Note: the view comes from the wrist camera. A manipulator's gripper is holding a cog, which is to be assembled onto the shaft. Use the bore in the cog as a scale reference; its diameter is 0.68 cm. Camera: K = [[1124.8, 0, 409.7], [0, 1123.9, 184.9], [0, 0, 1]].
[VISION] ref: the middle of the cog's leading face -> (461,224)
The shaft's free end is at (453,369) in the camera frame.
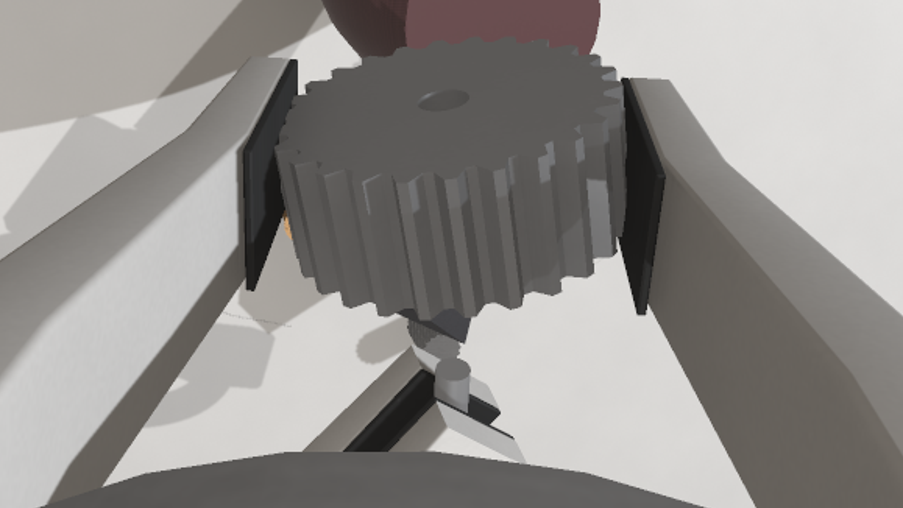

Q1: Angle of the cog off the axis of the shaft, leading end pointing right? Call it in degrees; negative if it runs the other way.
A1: 10
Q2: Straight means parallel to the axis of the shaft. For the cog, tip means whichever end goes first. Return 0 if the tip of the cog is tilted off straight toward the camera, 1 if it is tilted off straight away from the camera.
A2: 0
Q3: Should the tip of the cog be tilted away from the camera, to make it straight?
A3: Yes
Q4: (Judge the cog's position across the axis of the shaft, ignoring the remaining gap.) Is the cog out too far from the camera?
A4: No
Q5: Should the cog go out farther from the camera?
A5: Yes
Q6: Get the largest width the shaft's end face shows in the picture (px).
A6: 35 px
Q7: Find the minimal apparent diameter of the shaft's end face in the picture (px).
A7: 23 px
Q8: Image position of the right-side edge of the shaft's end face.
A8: (470,370)
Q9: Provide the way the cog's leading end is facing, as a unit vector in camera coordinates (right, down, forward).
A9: [0.15, 0.88, 0.45]
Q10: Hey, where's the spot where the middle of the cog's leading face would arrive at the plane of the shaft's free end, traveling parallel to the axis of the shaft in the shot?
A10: (451,372)
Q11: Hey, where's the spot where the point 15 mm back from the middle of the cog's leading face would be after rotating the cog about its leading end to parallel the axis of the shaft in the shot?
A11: (467,127)
